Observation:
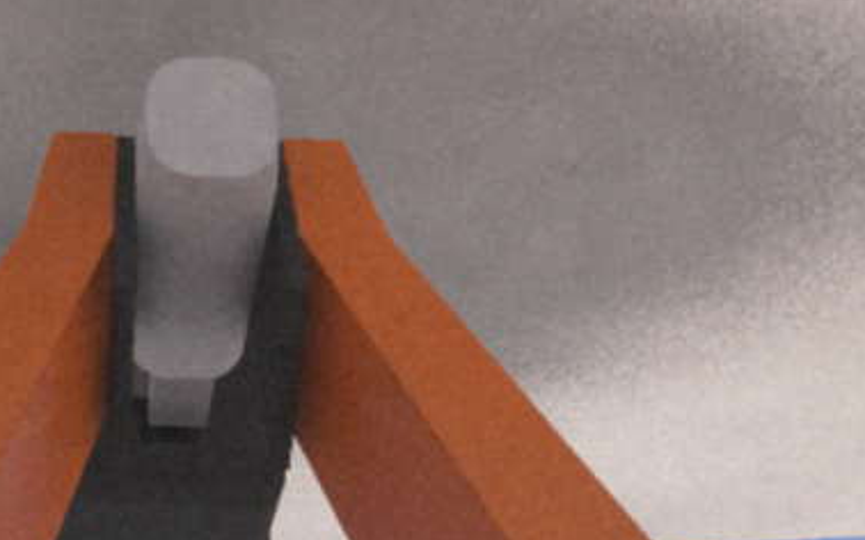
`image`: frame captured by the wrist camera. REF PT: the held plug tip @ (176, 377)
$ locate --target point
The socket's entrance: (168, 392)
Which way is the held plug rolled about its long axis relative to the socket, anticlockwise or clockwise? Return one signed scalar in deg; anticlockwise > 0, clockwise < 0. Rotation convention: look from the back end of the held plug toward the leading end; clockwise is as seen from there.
-1
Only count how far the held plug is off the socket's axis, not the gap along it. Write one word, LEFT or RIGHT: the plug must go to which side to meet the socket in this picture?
LEFT
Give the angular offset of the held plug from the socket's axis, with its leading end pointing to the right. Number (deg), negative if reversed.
0
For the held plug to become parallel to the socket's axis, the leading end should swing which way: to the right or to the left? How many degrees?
0°
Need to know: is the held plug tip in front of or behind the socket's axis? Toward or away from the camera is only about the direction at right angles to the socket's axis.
In front
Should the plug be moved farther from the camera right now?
Yes
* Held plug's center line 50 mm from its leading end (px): (207, 147)
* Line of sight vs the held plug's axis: 24°
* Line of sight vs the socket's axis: 23°
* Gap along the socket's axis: 6.7 mm
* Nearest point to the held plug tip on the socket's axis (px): (171, 369)
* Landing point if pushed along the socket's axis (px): (173, 400)
